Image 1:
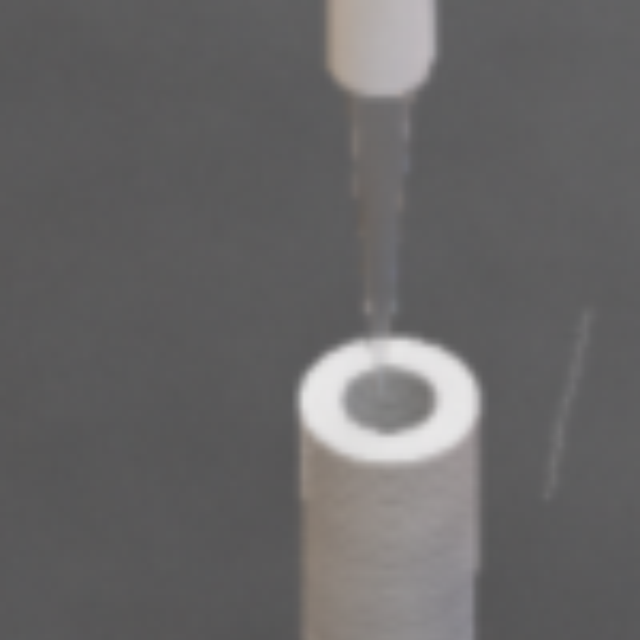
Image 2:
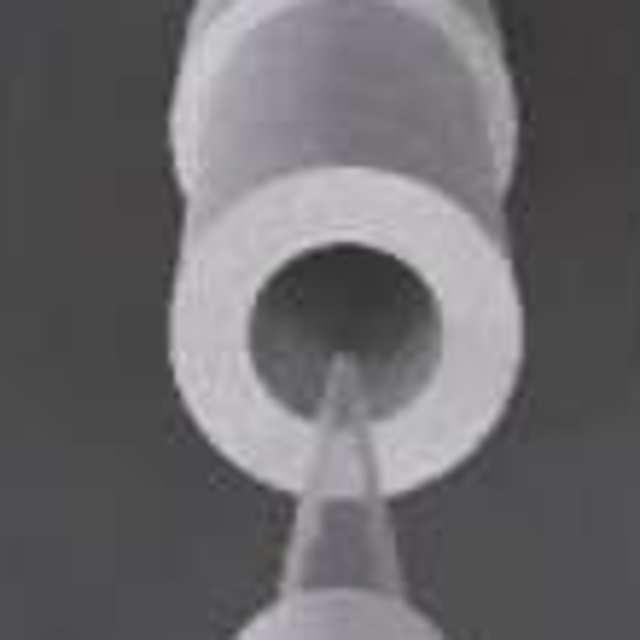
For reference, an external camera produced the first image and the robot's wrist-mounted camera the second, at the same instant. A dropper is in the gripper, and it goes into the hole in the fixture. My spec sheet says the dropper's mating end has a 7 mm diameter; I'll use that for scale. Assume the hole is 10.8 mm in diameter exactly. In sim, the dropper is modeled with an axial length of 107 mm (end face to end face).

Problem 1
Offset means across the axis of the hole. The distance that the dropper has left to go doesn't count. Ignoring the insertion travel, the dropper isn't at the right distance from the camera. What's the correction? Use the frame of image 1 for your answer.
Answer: Bring it closer to the camera.
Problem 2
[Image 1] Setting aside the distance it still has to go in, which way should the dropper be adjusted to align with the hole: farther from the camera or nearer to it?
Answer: Nearer
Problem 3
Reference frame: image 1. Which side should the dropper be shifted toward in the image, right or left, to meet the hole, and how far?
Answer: Right, 1.2 mm
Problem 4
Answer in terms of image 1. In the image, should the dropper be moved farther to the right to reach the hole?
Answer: Yes
